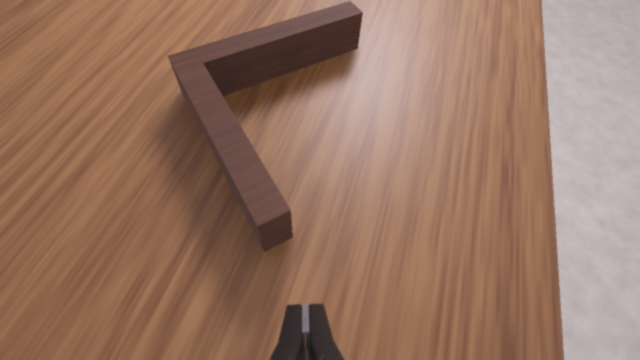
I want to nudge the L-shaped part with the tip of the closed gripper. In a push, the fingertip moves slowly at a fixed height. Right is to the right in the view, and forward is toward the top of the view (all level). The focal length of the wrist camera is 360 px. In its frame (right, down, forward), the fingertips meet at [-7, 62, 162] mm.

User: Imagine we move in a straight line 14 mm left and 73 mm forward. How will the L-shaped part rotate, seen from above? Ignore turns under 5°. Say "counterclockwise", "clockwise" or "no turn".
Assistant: no turn

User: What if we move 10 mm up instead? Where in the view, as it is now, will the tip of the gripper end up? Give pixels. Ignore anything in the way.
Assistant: [305, 311]

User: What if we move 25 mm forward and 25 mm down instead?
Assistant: [306, 280]

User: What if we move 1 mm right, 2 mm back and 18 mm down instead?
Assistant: [307, 330]

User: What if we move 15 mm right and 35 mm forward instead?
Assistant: [336, 246]

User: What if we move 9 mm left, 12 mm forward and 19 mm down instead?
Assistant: [289, 301]
